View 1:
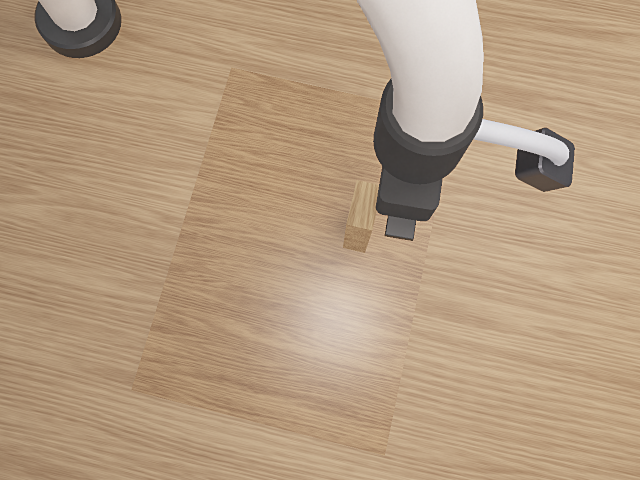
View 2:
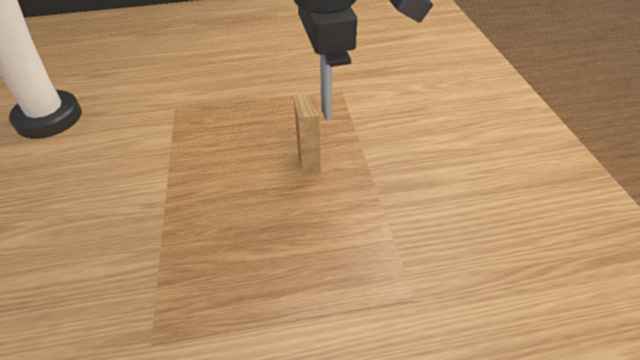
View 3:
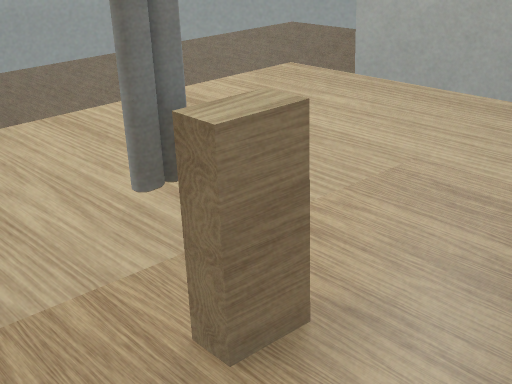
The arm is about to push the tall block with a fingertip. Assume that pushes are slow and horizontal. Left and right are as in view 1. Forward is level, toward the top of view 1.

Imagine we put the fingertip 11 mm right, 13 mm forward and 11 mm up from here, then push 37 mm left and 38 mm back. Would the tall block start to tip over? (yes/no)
yes
